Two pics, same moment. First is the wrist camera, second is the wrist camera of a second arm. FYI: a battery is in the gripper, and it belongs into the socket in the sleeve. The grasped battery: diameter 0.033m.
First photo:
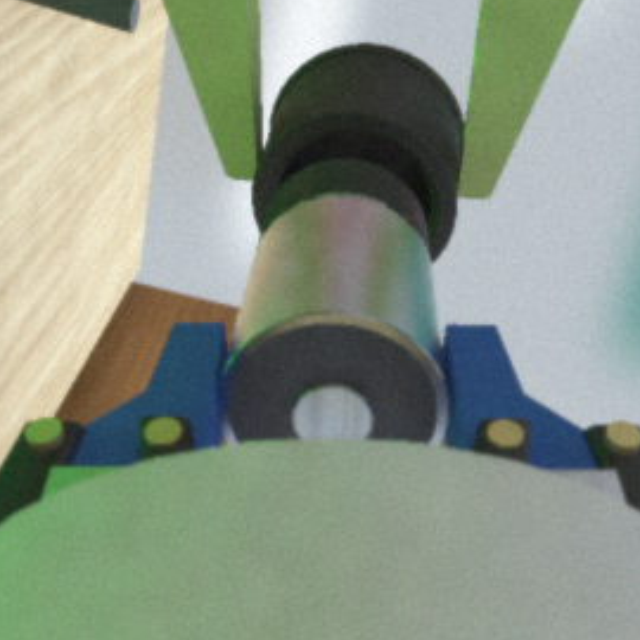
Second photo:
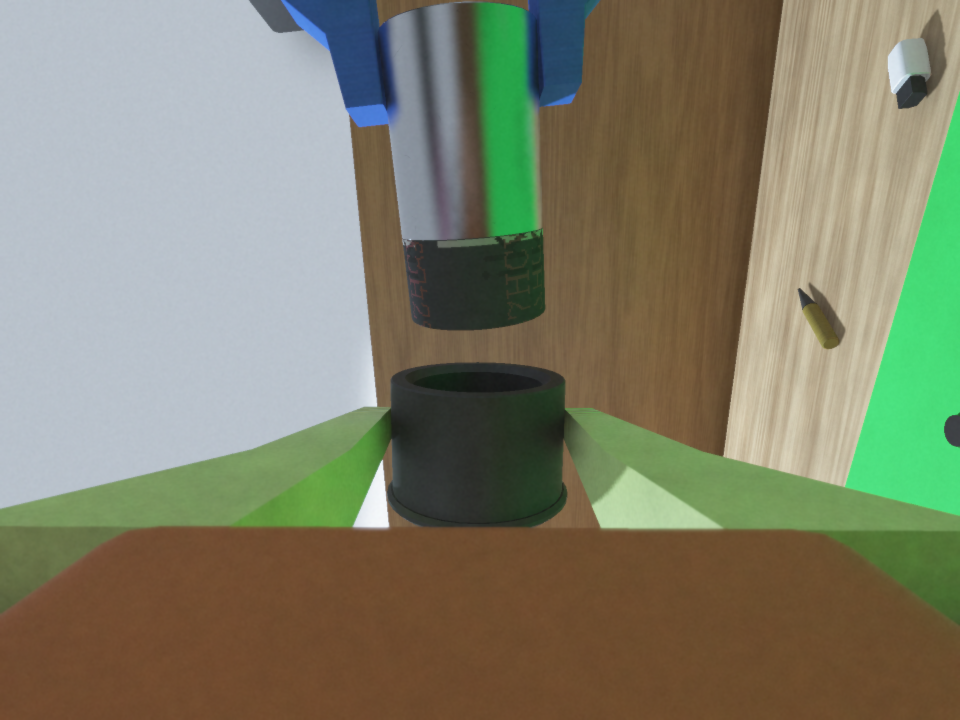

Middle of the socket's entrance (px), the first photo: x=352, y=210
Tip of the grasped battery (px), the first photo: x=344, y=238
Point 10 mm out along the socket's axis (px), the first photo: x=347, y=235
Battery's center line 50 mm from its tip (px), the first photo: x=335, y=373
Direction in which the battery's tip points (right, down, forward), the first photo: [0.03, -0.55, 0.83]
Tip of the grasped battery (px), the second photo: x=478, y=313
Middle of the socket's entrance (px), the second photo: x=478, y=376
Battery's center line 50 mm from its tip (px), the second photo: x=461, y=87
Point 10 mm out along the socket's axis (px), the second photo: x=478, y=338
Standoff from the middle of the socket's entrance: 16.7 mm
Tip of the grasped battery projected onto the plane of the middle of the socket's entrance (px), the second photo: x=478, y=379
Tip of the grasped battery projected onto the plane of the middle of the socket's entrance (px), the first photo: x=353, y=194
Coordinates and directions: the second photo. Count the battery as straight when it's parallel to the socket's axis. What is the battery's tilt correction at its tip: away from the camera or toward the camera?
The tip needs 10° toward the camera.
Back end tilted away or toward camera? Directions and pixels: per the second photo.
toward
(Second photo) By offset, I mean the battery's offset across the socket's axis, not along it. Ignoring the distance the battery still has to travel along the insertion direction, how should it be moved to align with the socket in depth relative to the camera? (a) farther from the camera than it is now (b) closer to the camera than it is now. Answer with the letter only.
a
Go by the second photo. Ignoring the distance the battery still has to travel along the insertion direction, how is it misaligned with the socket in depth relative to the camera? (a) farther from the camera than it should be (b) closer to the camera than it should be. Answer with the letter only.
b
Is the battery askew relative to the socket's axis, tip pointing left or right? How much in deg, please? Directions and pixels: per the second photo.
Right, 5 degrees
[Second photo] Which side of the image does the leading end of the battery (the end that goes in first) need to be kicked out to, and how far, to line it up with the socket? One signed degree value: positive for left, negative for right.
5°
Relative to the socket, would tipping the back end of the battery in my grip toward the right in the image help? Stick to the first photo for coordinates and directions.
No
